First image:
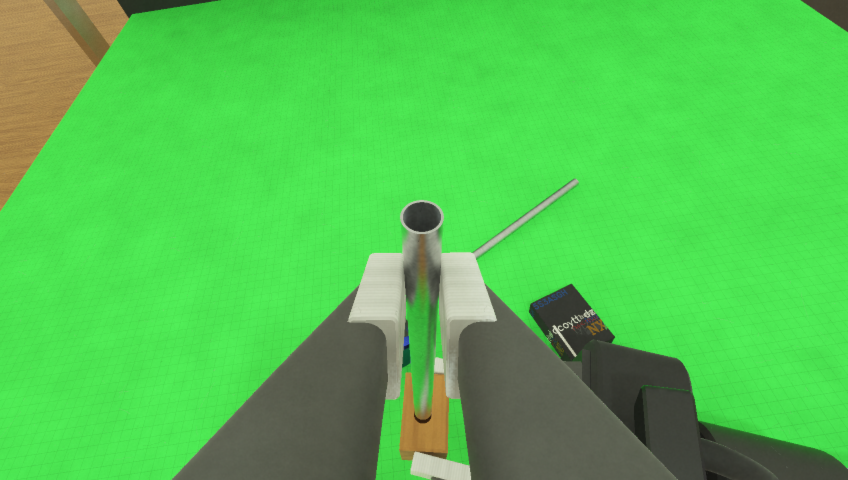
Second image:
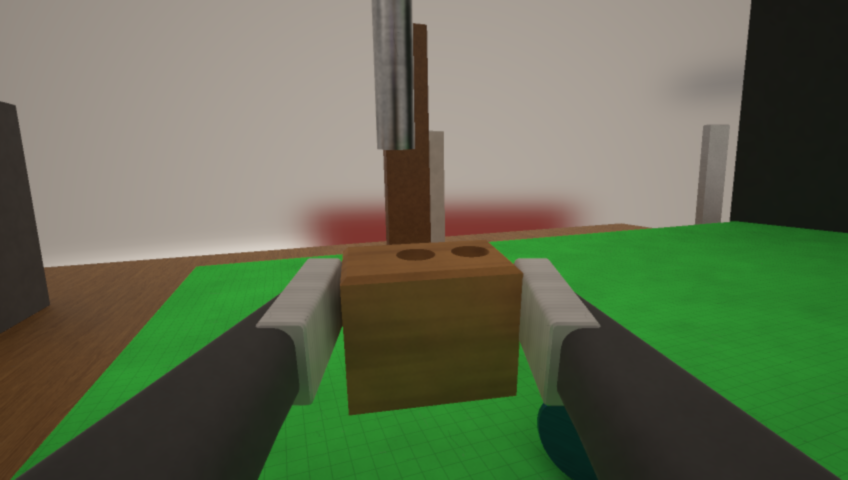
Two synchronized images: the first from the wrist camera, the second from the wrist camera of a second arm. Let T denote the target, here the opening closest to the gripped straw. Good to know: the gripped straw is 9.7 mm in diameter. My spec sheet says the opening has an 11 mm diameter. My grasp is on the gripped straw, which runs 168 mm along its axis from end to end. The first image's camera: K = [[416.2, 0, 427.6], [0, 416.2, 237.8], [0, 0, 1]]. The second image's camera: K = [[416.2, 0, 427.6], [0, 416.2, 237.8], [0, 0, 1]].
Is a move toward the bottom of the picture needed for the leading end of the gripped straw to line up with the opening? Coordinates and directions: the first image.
No
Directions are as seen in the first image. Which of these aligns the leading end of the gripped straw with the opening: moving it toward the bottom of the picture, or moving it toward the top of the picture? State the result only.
Up
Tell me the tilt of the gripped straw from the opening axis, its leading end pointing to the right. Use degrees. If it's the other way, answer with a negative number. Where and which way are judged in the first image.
0
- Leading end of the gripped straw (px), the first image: [423, 410]
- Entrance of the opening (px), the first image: [422, 414]
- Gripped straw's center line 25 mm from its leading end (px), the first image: [422, 397]
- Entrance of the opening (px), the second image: [415, 254]
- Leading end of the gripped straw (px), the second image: [395, 148]
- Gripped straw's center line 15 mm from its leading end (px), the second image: [394, 86]
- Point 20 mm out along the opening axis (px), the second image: [414, 182]
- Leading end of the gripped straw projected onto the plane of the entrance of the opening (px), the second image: [398, 255]
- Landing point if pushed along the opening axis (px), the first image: [423, 422]
